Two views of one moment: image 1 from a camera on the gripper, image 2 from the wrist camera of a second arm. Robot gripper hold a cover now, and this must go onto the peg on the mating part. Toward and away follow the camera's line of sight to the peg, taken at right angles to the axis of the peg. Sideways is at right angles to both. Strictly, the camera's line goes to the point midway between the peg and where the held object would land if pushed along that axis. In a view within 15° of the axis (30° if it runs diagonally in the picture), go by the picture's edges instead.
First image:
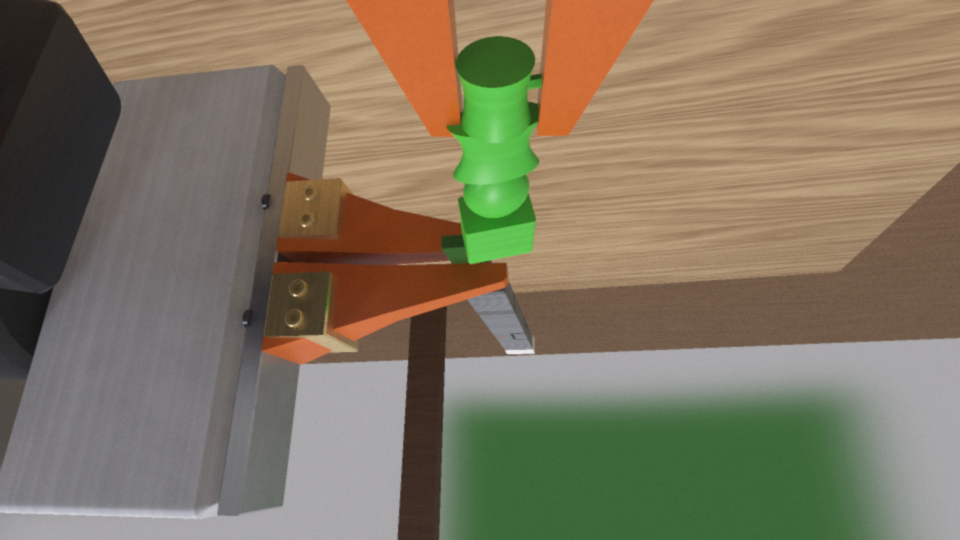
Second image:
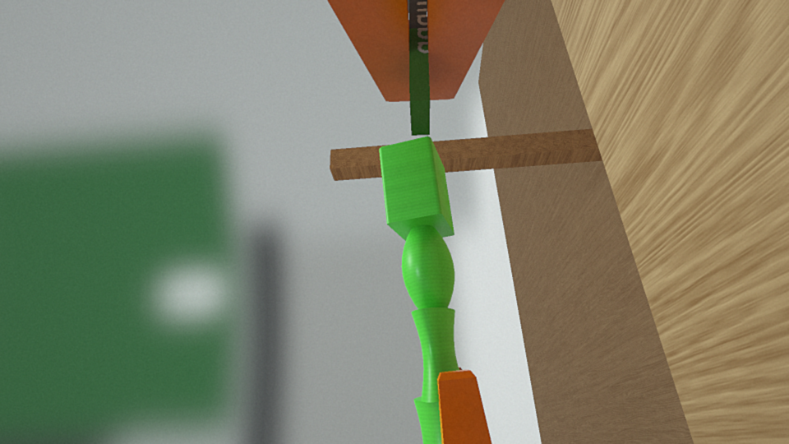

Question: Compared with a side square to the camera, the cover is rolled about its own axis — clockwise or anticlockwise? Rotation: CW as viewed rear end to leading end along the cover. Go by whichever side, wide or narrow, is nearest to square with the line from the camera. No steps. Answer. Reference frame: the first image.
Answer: anticlockwise
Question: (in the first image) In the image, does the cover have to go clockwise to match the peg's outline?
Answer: Yes.
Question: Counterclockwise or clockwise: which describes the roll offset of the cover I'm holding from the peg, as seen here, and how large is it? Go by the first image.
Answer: Counterclockwise, 12°.
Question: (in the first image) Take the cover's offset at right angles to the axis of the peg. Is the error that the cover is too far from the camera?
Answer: No
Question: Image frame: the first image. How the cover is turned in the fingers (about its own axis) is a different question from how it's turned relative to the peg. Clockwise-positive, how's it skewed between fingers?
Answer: -12°
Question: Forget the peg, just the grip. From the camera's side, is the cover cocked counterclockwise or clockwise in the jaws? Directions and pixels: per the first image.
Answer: counterclockwise
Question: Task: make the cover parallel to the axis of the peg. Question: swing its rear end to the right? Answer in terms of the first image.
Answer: no
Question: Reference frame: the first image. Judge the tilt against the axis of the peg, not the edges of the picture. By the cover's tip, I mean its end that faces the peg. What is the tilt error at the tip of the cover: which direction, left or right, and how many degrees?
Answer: Left, 10°
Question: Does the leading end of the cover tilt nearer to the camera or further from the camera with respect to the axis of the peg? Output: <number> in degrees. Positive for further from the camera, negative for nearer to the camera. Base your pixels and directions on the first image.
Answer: -2
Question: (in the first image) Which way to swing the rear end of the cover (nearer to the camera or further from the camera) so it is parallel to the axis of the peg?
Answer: nearer
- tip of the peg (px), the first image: [459, 241]
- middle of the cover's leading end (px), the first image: [496, 241]
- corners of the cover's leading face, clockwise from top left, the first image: [461, 230], [523, 218], [532, 252], [468, 264]
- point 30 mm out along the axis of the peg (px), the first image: [426, 183]
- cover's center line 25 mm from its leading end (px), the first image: [496, 181]
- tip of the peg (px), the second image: [420, 118]
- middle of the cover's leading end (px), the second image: [413, 158]
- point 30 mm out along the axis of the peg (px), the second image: [423, 282]
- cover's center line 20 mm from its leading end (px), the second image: [426, 258]
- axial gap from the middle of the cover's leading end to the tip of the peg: 1.7 mm
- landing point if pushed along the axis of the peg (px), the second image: [413, 151]
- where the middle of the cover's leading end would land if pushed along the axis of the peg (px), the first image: [497, 243]
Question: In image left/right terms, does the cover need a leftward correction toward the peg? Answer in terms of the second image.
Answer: No
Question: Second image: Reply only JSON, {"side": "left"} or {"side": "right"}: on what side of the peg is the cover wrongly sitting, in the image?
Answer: {"side": "left"}
